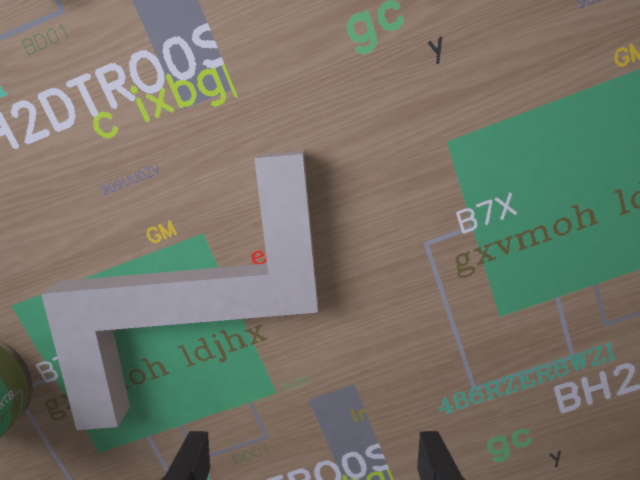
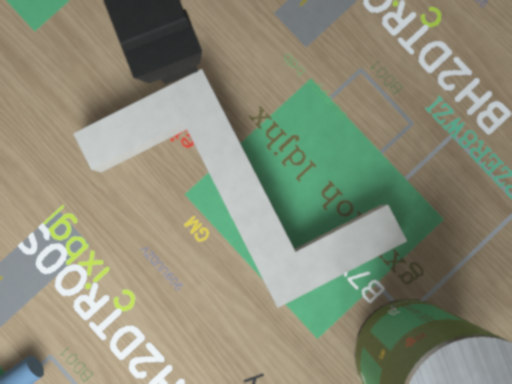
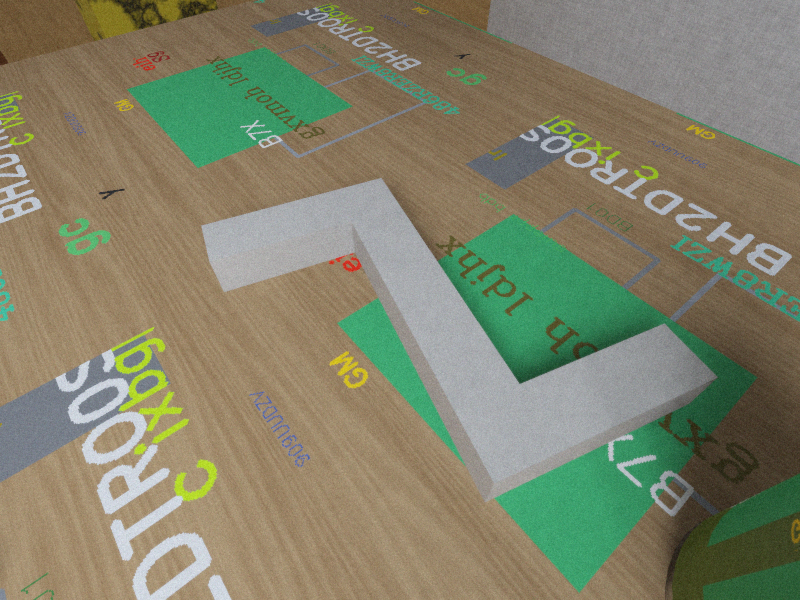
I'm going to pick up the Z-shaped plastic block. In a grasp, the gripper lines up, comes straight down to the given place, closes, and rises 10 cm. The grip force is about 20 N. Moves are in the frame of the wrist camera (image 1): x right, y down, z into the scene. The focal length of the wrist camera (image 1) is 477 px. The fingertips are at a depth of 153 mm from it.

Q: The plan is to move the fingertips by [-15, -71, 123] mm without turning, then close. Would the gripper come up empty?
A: No

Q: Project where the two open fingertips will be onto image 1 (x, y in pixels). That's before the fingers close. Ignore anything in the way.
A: [232, 233] and [347, 233]
